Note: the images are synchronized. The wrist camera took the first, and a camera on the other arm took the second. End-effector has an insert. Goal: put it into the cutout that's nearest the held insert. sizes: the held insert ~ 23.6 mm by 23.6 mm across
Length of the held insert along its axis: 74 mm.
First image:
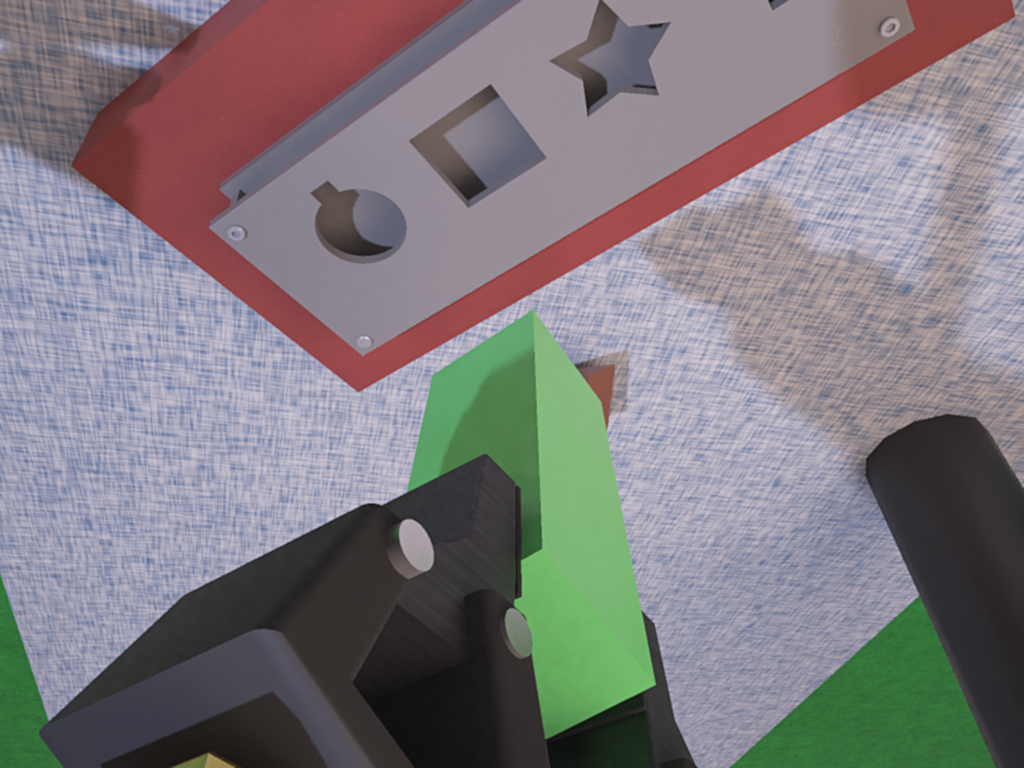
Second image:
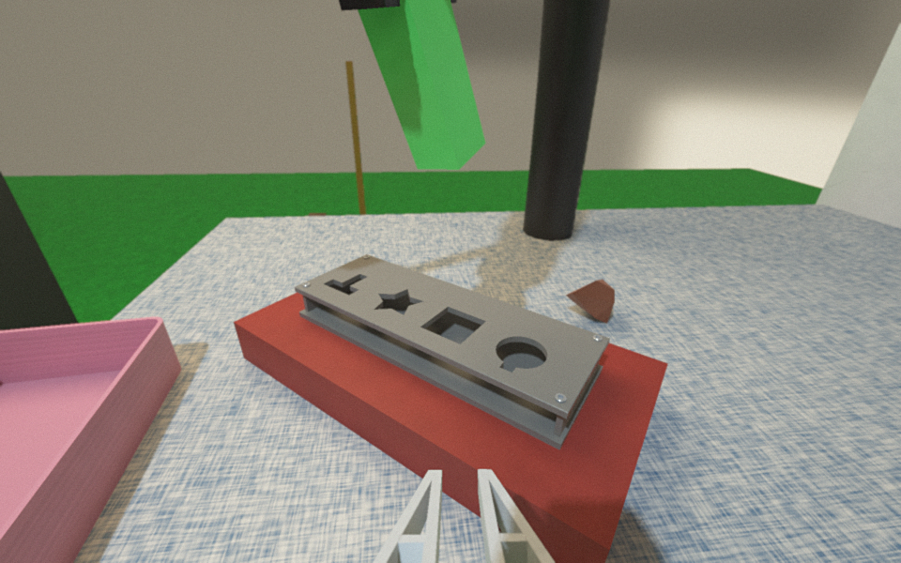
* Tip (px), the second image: [451, 156]
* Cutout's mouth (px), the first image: [478, 149]
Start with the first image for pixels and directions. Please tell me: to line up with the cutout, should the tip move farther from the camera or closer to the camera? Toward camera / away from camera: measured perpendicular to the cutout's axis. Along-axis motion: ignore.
Farther
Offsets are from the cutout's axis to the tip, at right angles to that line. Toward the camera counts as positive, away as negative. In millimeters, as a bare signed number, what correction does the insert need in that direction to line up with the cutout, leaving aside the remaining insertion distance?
-1.9
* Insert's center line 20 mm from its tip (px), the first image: [517, 438]
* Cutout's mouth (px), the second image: [453, 324]
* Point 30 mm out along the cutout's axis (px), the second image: [454, 277]
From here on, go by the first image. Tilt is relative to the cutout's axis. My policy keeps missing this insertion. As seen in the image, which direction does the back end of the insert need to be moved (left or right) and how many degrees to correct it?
Right, 3 degrees
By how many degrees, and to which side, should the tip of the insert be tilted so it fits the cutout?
3° to the left
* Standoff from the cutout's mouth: 91.6 mm
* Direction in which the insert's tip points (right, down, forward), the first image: [0.01, -0.43, 0.90]
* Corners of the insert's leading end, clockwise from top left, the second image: [417, 169], [444, 144], [485, 143], [459, 169]
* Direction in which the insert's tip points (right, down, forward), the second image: [0.29, 0.73, 0.62]
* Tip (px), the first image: [517, 388]
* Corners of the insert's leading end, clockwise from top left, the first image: [432, 374], [533, 309], [601, 402], [502, 461]
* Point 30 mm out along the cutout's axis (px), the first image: [485, 214]
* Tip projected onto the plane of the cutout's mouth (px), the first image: [488, 142]
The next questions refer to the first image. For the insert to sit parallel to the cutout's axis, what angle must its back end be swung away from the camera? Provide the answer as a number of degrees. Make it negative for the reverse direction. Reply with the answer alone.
+21
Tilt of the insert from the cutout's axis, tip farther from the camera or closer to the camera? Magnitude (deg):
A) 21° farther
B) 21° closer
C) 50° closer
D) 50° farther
A
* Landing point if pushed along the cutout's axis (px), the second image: [448, 322]
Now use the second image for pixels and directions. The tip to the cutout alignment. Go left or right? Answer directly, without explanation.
Right
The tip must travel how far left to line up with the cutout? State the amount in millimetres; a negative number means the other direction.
-2.9
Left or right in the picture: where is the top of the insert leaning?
Left
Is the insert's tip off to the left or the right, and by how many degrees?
The right, 18°
